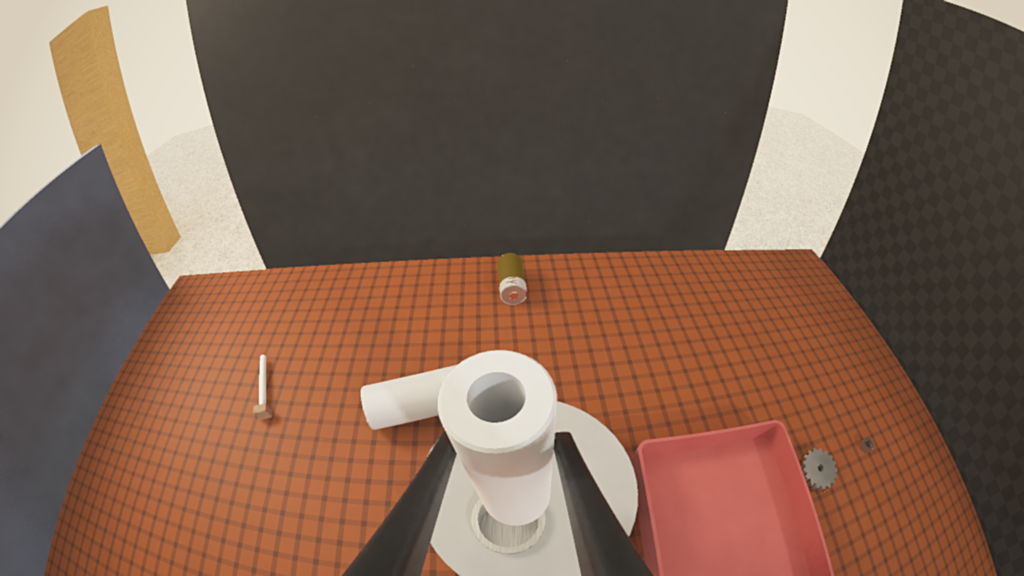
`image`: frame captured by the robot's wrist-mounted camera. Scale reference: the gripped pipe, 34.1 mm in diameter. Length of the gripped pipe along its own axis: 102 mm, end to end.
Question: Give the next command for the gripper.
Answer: Tilt the gripped pipe's top 4° right and 3° away from the camera, pivoting on its tip. Move the gripped pipe 0.0043 m left and 0.0045 m toward the camera. Then slide it straight in.
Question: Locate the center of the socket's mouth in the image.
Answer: (508, 518)
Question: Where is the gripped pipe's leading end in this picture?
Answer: (516, 493)
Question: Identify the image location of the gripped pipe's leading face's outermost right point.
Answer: (550, 492)
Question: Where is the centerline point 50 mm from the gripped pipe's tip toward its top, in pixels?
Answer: (509, 460)
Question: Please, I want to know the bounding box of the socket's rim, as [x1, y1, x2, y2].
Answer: [477, 491, 538, 547]
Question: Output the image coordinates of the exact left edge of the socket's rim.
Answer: (477, 518)
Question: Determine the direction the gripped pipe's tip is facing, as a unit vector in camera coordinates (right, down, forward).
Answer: [0.06, 0.72, 0.69]
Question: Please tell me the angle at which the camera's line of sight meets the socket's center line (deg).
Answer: 15°
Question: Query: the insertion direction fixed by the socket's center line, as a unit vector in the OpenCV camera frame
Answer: [0.00, 0.76, 0.65]
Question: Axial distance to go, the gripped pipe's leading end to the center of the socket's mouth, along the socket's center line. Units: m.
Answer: Unclear when looking along the axis: probably 0.0150 to 0.0390 m. A look from the side would help.
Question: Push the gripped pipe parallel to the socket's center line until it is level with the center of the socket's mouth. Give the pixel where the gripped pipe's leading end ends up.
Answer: (515, 511)
